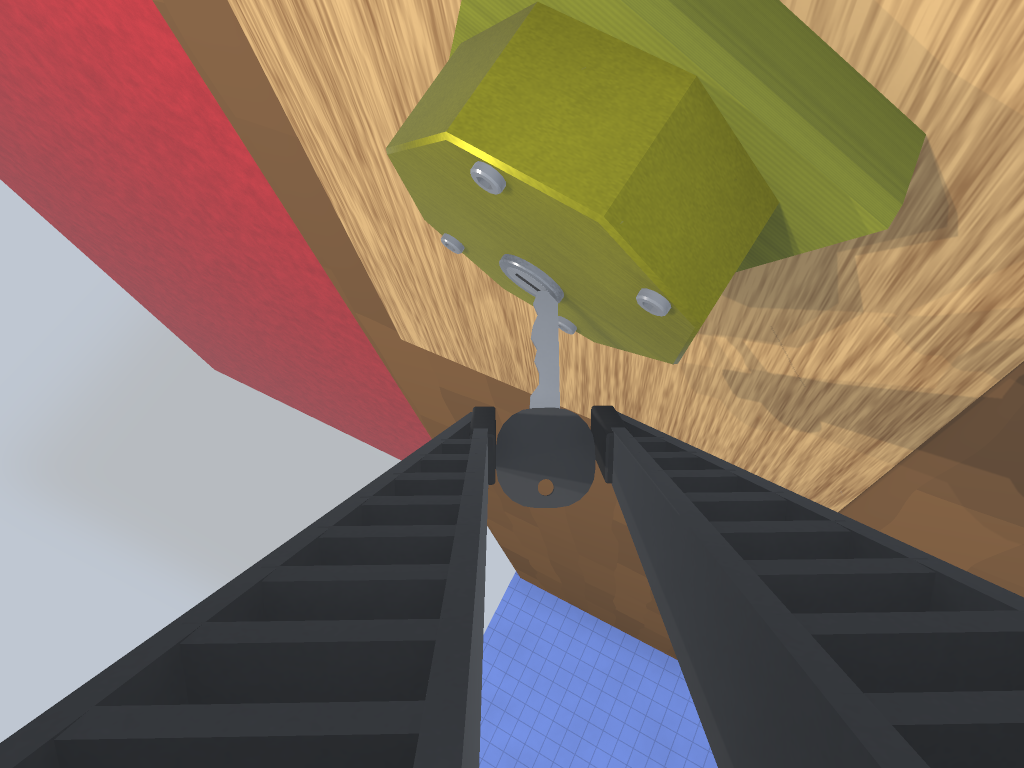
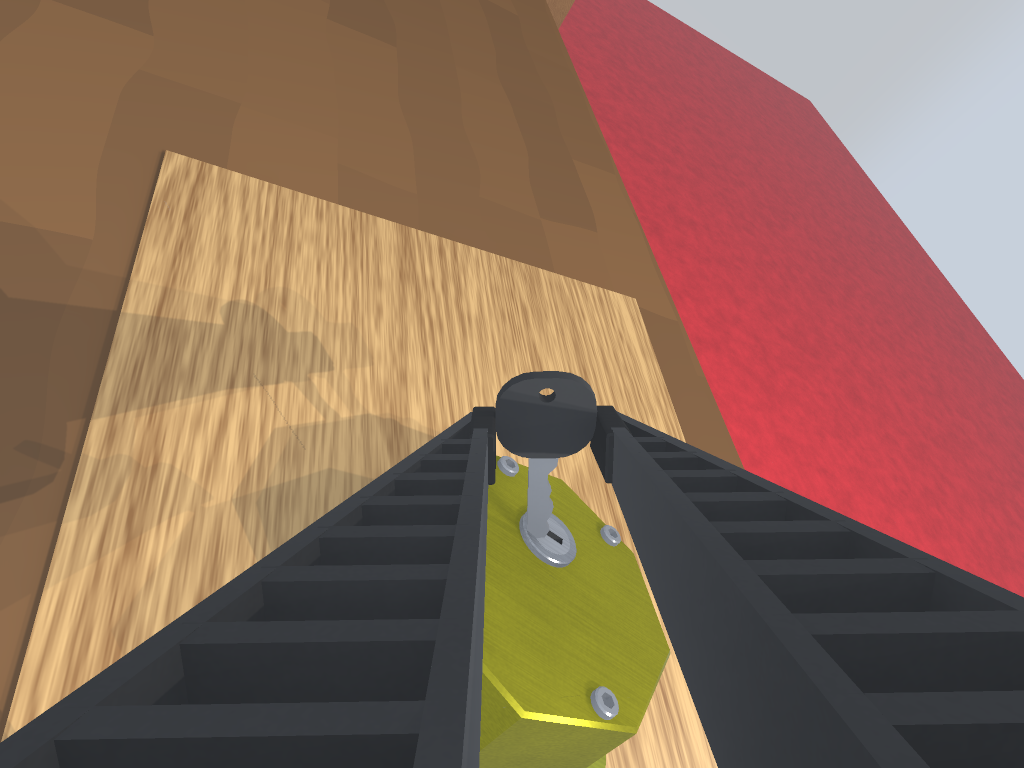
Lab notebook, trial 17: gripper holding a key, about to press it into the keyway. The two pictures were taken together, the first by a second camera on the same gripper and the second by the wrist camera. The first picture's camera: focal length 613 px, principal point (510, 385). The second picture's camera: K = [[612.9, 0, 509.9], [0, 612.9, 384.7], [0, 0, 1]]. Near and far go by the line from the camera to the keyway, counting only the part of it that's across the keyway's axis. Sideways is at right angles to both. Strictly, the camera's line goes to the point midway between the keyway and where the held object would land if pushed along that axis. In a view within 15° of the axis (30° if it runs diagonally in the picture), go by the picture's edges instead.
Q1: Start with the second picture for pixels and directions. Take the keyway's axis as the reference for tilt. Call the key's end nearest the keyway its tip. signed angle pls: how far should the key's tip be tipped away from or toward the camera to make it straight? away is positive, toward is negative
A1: -22°
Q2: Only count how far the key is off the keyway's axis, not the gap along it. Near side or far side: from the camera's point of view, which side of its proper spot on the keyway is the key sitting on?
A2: Near side
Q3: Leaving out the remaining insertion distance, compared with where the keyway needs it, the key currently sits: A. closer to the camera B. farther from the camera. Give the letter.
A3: A
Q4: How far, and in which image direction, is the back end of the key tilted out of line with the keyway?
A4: 27° to the left
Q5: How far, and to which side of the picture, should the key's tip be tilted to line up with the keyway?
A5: 27° to the left
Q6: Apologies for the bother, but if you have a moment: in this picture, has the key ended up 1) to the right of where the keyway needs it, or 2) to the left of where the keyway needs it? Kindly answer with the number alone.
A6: 2
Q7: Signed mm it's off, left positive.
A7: 1.9 mm
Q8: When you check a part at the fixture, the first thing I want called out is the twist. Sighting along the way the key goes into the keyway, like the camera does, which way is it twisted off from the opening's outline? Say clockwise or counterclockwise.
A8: counterclockwise
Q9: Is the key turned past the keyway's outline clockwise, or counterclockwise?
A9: counterclockwise
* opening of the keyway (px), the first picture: (528, 283)
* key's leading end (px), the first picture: (542, 292)
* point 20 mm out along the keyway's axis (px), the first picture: (485, 347)
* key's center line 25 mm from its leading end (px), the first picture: (544, 391)
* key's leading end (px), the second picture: (540, 535)
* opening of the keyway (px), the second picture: (550, 534)
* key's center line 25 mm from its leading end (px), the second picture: (543, 467)
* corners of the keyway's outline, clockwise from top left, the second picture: (539, 523), (562, 539), (561, 545), (538, 529)
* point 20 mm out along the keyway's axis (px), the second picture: (594, 490)
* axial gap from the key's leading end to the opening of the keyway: 0.8 mm
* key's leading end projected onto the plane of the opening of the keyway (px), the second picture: (538, 536)
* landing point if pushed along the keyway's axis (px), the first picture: (544, 289)
